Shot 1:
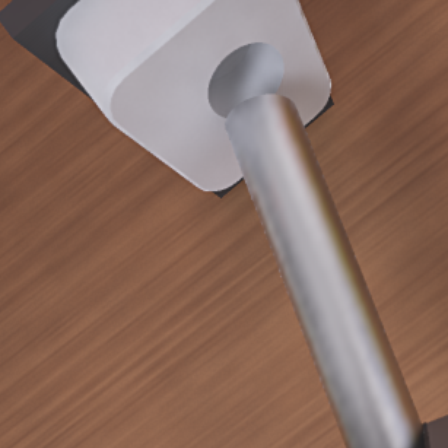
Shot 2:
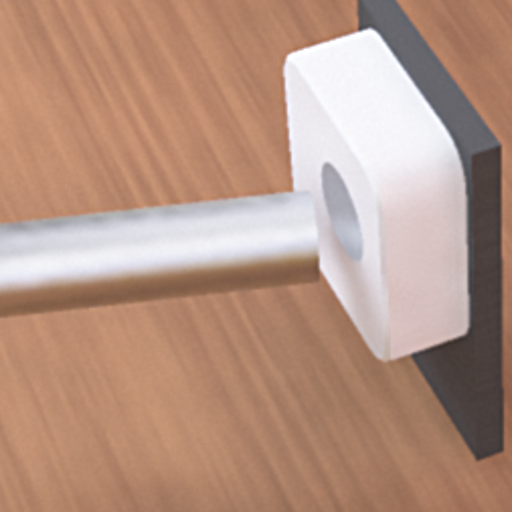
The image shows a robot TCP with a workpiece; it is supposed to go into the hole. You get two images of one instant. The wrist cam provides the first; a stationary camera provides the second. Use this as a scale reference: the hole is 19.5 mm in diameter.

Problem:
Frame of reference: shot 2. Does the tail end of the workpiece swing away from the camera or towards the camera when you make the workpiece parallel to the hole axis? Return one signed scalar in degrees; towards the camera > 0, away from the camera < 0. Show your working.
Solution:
If it were straight, the workpiece would be seen about 76° from end-on
It's seen about 87° from end-on
Its tail end leans 87 - 76 = 11° away from the camera, so its tip points towards the camera
Answer: +11
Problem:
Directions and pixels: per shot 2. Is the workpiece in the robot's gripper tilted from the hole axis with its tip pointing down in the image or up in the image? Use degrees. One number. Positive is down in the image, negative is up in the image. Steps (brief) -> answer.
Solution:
Tip at (314, 236)
50 mm back along its center line: (44, 265)
If it were straight, that would be at (59, 322)
The difference has a component of 58.5 px up in the image
At about 5.48 px/mm, that's 58.5 / 5.48 = 10.7 mm
Its tail end leans asin(10.7 / 50) = 12° that way, so its tip points down in the image
Answer: +12
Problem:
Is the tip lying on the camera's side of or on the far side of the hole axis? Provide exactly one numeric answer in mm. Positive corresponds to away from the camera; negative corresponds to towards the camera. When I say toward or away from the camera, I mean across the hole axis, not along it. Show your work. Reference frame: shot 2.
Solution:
Shot 2: tip at (314, 236), hole at (342, 212)
Shot 1: tip at (262, 120), hole at (247, 83)
Let g be the gap along the axis, d the offset away from shot 2's camera, and s the offset downward in shot 2
s ≈ 2.6 mm
In shot 2 it looks 6.3 mm out along the axis: 0.97 g + 0.26 d = 6.3
In shot 1 it looks -2.7 mm across the axis (right is positive): -0.73 d + 0.68 s = -2.7
Solving: g = 4.9 mm, d = 6.1 mm
Answer: +6.1
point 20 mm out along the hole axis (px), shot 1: (300, 149)
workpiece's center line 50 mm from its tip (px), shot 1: (337, 316)
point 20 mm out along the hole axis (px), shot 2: (241, 245)
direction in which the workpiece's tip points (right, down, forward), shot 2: [0.99, -0.10, 0.11]
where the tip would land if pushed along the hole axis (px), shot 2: (338, 228)
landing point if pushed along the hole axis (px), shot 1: (250, 105)
